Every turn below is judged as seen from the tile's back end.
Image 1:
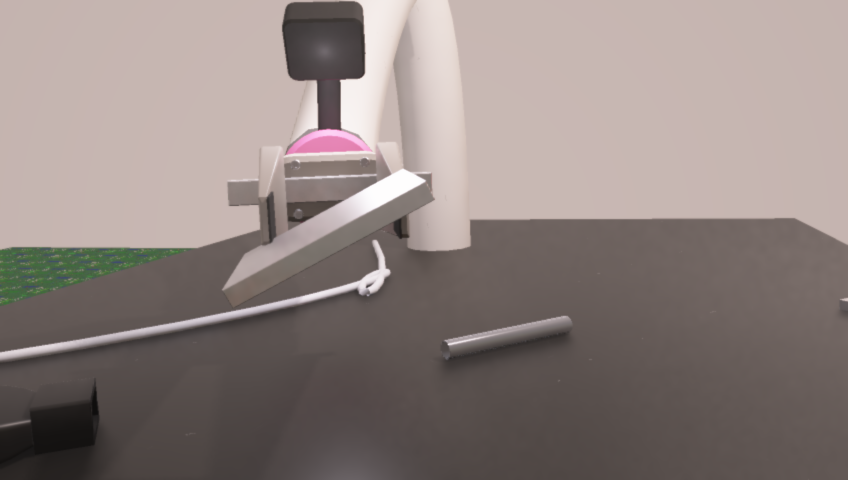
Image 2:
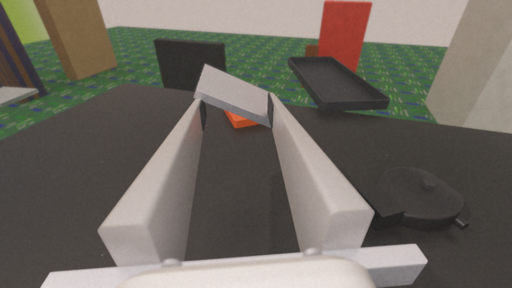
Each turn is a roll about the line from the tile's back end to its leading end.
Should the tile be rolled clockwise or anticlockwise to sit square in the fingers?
Anticlockwise
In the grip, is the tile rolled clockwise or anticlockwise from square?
Clockwise
